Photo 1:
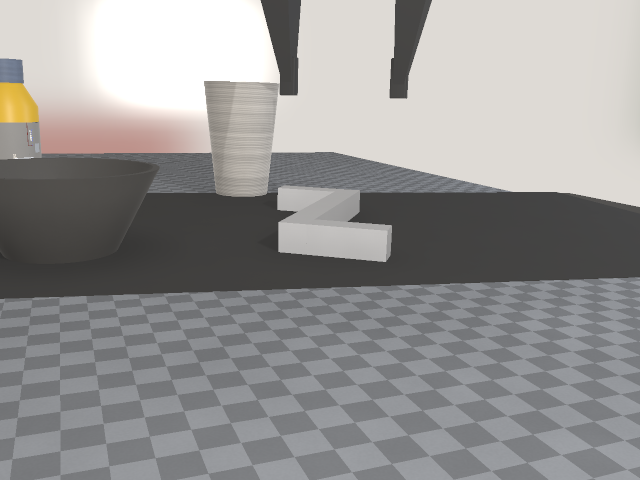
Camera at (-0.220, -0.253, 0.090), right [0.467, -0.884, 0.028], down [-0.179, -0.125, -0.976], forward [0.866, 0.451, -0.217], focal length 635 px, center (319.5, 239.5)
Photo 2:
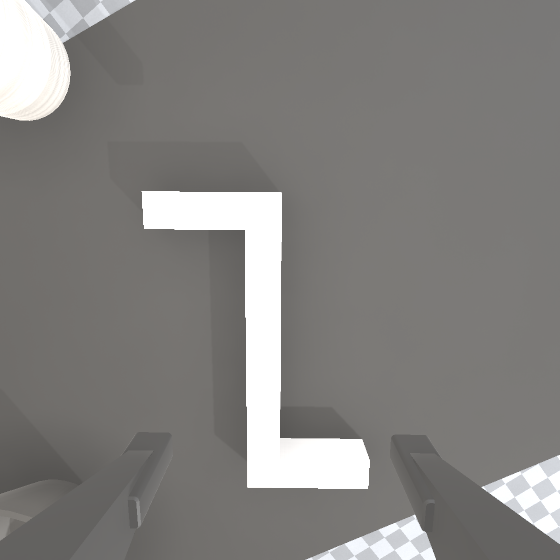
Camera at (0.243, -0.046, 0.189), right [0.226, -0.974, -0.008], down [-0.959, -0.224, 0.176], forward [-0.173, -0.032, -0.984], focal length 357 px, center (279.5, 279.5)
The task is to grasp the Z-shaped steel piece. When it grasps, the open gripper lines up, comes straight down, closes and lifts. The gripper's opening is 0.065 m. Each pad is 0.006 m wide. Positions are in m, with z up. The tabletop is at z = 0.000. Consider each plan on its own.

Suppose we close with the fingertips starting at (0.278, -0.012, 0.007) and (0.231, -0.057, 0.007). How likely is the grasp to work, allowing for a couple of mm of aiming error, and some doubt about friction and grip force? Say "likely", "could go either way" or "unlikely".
unlikely

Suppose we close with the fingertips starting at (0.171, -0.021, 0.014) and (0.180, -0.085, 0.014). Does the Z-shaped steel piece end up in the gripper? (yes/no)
yes

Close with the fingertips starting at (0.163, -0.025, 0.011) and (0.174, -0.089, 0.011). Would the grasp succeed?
Yes

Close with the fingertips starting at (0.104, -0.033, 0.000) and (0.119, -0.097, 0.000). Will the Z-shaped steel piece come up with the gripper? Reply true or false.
false

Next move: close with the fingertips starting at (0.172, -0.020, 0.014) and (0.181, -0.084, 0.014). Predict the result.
It's held firmly, and lifts cleanly.

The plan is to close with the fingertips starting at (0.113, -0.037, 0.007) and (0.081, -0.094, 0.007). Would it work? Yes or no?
No

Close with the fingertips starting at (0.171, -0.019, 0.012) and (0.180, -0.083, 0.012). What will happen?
It's held firmly, and lifts cleanly.

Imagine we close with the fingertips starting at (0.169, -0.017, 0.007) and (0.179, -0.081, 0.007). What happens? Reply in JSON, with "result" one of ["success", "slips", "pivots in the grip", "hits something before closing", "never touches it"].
{"result": "success"}

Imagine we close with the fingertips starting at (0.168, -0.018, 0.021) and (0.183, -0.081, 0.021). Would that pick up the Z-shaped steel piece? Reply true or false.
false

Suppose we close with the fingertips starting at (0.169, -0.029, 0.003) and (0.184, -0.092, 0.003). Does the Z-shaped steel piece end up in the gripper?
Yes
